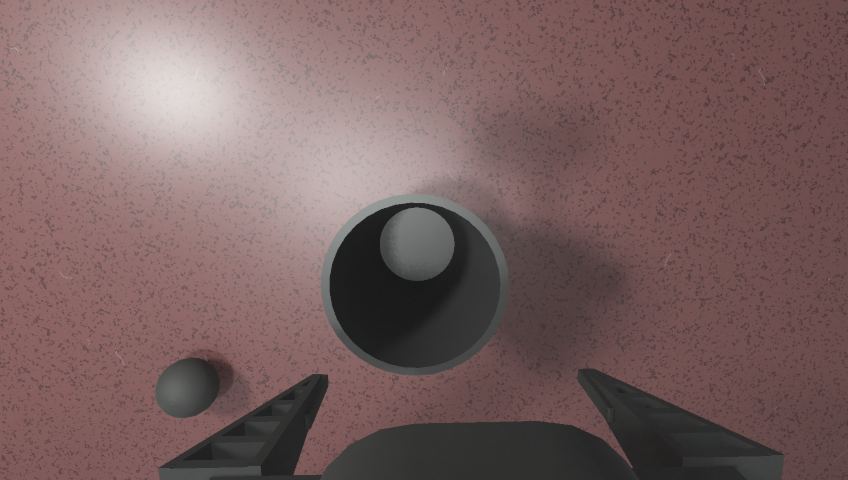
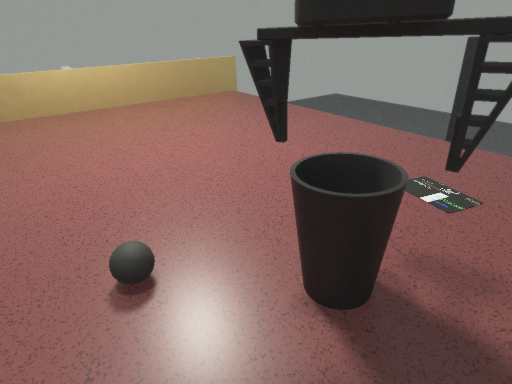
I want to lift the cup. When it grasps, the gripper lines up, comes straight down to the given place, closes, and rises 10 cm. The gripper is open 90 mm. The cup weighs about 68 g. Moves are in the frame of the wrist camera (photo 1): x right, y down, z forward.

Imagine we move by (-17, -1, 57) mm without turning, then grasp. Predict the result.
It slips out as the fingers close.

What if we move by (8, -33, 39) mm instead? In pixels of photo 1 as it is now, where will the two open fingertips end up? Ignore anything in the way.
(365, 278) and (564, 274)
